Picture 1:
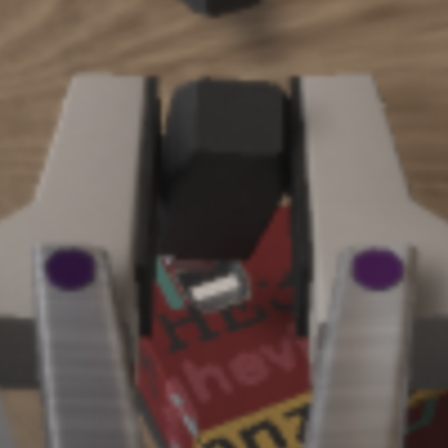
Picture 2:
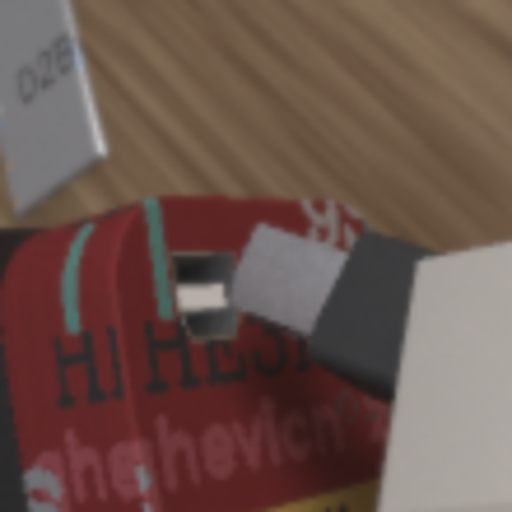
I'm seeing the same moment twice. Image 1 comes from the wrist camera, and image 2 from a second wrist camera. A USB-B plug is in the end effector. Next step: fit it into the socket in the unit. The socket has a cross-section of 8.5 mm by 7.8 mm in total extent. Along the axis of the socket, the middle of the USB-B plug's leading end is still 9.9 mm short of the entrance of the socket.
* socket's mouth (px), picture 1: (215, 284)
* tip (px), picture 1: (190, 243)
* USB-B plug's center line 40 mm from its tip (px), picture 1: (234, 128)
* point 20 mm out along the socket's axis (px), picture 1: (214, 184)
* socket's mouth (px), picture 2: (208, 295)
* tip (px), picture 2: (263, 277)
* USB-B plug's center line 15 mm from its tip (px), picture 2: (393, 325)
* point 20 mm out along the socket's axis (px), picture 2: (375, 258)
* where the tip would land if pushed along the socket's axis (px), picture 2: (184, 295)
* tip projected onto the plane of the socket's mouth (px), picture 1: (192, 290)
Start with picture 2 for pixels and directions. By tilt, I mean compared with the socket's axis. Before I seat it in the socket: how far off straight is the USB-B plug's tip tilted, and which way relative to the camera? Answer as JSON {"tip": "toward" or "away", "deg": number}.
{"tip": "away", "deg": 6}
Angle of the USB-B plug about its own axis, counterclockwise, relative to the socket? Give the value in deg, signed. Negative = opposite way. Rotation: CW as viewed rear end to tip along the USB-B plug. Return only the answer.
-24
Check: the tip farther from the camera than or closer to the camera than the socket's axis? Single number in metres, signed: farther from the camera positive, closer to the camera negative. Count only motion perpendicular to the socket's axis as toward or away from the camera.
-0.0032
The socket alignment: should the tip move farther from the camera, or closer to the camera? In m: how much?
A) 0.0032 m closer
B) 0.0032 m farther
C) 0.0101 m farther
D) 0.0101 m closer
B
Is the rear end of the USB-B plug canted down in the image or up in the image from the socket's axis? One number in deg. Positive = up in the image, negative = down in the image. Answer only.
-24
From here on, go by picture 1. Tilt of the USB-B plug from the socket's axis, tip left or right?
left
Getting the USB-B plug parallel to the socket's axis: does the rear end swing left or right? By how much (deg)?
left, 7 deg
